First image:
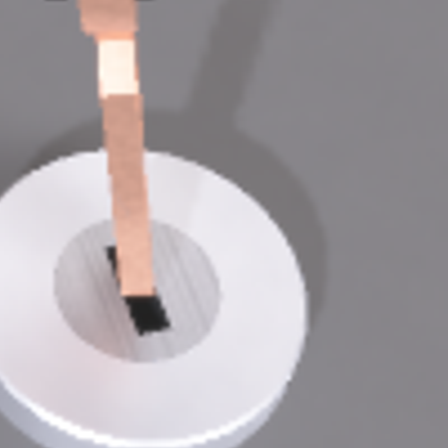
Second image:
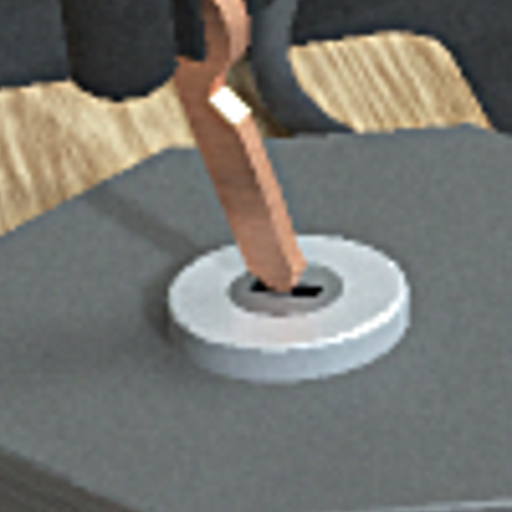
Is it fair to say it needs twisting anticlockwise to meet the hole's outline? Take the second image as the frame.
Yes

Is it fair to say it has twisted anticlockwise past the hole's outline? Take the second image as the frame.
No

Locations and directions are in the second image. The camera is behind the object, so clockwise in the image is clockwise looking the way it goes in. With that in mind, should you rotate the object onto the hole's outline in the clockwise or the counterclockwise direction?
Rotate it in the counterclockwise direction.

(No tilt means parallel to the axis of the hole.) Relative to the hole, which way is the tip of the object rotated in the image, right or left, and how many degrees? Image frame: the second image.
Right, 15 degrees

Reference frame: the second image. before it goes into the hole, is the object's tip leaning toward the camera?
no
